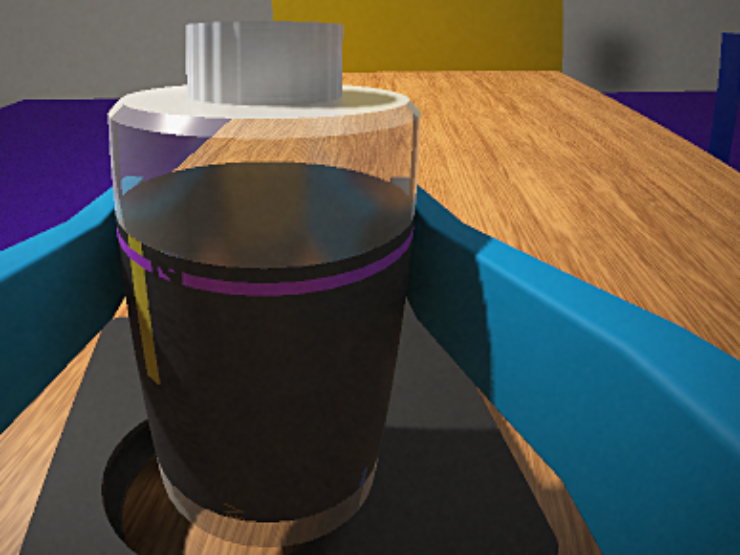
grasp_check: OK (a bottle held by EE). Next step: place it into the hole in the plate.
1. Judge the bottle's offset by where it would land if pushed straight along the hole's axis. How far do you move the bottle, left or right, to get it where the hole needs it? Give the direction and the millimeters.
15 mm left

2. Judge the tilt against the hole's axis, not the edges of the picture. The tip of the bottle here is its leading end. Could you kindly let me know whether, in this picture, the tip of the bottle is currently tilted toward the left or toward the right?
The tip is tilted toward the left.

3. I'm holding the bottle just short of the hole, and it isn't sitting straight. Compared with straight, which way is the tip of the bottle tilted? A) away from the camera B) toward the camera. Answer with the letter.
B

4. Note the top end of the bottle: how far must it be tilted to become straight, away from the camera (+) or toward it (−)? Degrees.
-4.7°

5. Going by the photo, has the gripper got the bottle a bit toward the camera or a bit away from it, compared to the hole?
A bit toward the camera, 5 mm.

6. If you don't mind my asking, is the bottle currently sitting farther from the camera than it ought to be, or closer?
closer

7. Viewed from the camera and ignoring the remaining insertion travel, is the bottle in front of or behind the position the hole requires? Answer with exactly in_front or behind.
in_front
